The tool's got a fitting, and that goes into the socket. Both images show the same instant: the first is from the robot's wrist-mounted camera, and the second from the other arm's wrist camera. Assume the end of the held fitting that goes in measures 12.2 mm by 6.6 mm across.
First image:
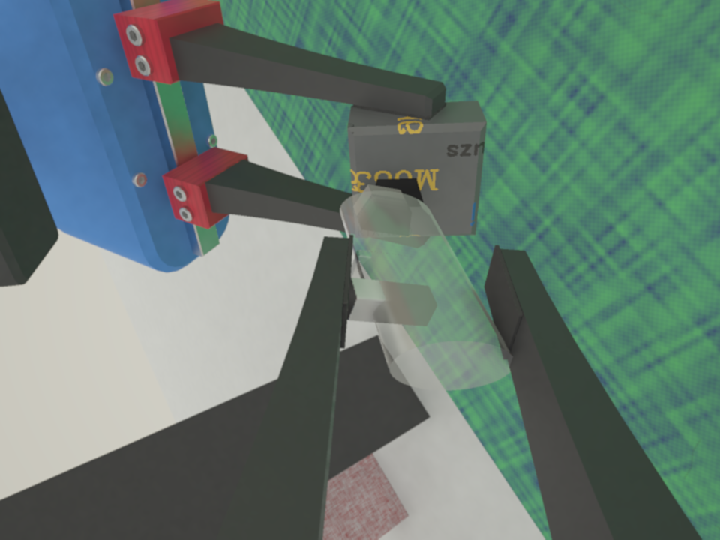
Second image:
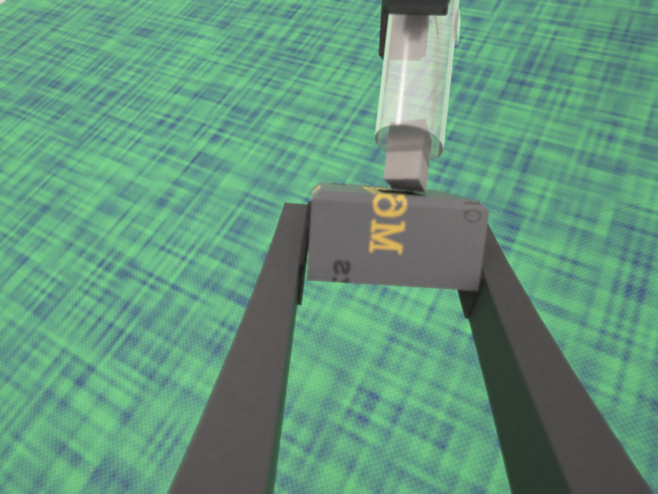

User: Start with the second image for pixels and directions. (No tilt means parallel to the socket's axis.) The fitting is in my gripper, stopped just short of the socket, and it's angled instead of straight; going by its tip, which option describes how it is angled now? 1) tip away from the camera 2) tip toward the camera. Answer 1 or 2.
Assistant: 2
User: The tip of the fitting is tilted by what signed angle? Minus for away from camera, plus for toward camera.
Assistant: +14°
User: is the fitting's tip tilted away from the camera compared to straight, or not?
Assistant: no
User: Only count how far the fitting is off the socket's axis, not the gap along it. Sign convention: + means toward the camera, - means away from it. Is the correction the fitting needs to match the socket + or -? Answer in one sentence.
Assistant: The correction is -.
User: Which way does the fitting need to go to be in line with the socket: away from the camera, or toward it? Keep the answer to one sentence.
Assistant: It needs to go away from the camera.
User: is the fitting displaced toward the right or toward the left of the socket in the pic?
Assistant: toward the right
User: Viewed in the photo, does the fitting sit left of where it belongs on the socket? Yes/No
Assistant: No
